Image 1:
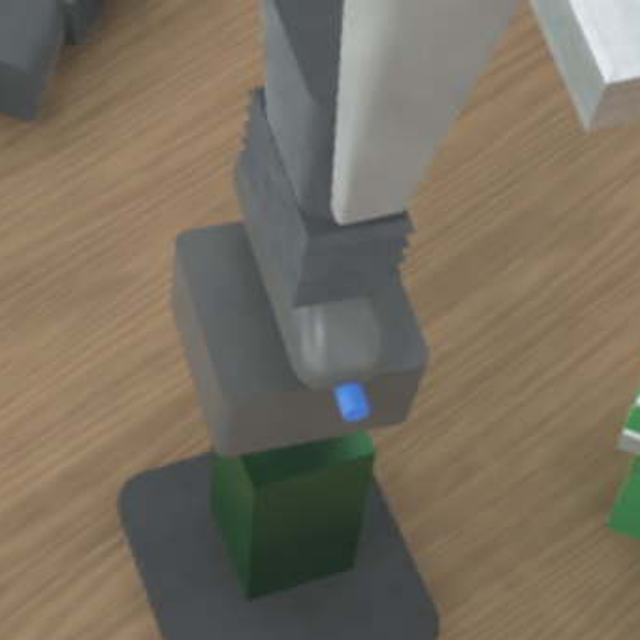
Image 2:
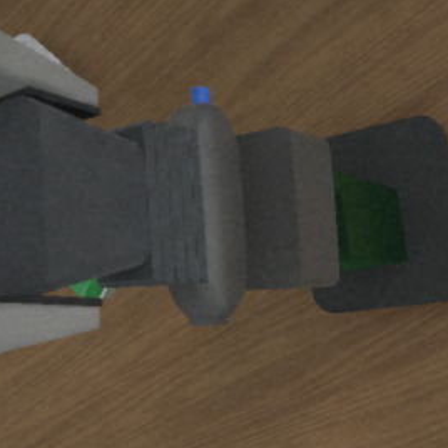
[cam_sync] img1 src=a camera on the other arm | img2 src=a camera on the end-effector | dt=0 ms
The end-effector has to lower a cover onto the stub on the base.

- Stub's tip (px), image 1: x=292, y=417
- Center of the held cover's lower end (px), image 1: x=286, y=358
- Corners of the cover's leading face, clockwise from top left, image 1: x=166, y=296, x=352, y=262, x=412, y=422, x=215, y=460
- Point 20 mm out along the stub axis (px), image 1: x=297, y=357
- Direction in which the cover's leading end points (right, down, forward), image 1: [0.01, 0.47, 0.88]
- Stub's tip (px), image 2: x=304, y=223
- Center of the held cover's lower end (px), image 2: x=273, y=217
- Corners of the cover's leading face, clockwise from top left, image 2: x=212, y=158, x=329, y=136, x=340, y=286, x=221, y=290
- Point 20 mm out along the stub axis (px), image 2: x=268, y=220
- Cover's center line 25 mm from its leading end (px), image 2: x=210, y=212
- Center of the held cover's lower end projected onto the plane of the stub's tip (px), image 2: x=311, y=221
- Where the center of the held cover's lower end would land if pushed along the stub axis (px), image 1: x=281, y=421
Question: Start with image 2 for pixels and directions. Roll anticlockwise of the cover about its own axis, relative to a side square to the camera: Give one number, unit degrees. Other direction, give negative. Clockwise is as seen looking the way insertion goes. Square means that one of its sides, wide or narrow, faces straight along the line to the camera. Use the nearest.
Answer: +10
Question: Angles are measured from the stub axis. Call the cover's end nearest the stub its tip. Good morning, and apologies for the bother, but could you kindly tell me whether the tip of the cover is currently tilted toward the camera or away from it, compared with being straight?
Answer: Toward
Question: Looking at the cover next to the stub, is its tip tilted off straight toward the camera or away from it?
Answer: Its tip is tilted off toward the camera.
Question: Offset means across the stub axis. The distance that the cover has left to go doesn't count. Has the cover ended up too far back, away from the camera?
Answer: No
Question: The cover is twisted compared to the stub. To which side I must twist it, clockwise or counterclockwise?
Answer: Counterclockwise
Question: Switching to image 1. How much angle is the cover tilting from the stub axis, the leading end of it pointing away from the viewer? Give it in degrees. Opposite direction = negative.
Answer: -1
